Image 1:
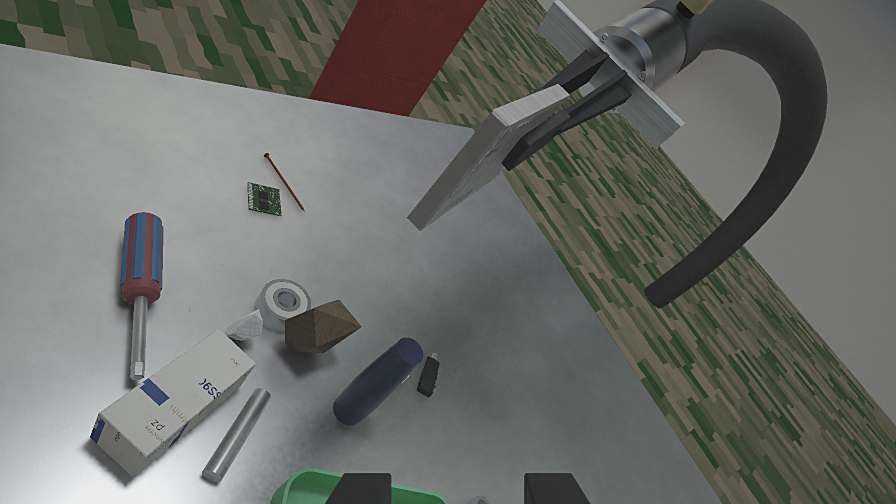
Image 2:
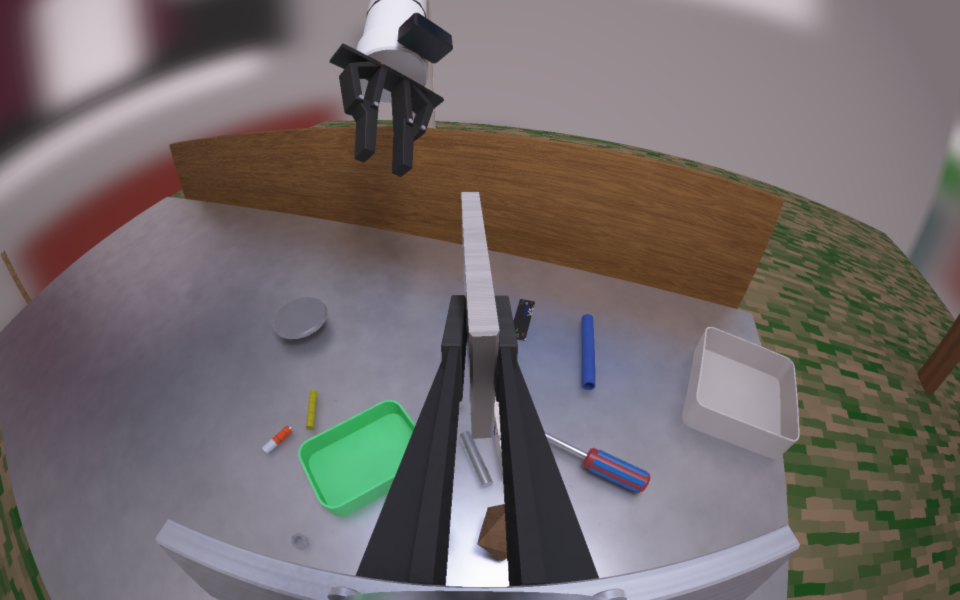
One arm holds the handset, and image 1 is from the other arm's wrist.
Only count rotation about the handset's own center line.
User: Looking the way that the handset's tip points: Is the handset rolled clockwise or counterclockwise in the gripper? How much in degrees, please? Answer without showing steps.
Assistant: 0°

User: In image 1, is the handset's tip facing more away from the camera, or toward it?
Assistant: Toward
